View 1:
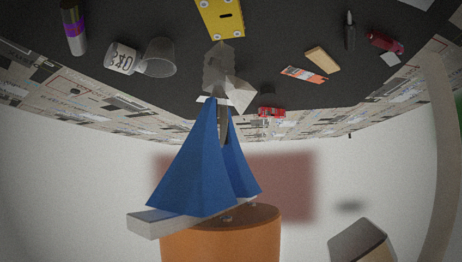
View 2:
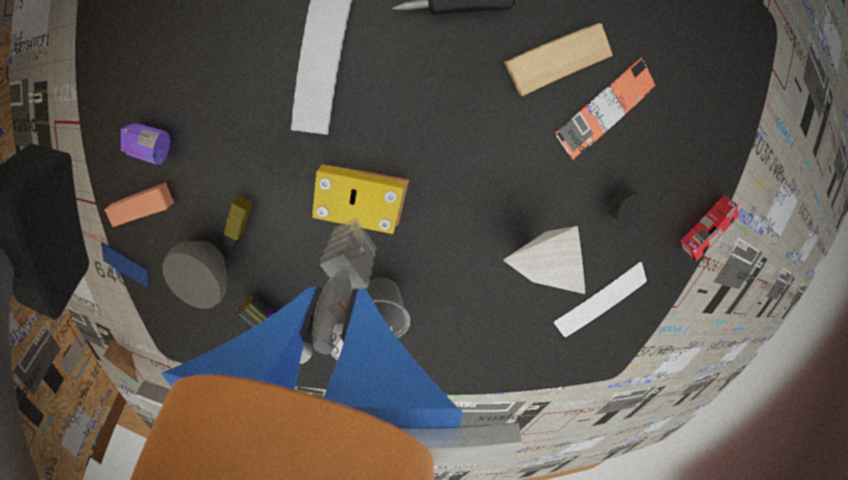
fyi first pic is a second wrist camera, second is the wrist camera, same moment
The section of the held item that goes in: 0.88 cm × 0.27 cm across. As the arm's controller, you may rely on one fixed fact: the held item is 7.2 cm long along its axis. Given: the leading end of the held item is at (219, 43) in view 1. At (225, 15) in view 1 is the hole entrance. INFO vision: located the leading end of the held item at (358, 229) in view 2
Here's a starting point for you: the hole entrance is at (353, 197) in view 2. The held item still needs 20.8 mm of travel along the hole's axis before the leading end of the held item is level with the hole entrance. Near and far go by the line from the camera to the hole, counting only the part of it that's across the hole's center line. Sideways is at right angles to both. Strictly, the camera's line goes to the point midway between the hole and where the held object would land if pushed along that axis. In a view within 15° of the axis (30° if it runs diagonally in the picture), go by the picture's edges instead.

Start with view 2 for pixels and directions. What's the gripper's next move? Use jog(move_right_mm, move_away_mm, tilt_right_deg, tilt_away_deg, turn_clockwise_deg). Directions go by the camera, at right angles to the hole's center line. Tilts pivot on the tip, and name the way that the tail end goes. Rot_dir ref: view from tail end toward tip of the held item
jog(-8.5, -4.7, 0, 0, 39)
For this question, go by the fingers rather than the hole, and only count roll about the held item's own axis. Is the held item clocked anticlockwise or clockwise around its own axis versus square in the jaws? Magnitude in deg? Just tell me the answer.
Anticlockwise, 26°
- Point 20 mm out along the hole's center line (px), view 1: (225, 33)
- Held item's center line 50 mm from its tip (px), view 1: (217, 109)
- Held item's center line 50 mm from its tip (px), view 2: (336, 300)
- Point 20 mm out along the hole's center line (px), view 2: (345, 214)
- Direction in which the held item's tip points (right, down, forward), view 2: [-0.01, -0.52, 0.85]
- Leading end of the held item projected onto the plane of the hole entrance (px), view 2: (364, 210)
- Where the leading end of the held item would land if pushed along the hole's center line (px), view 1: (219, 24)
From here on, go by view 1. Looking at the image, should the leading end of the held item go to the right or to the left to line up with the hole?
Right
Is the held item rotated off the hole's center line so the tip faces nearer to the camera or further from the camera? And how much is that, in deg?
0°
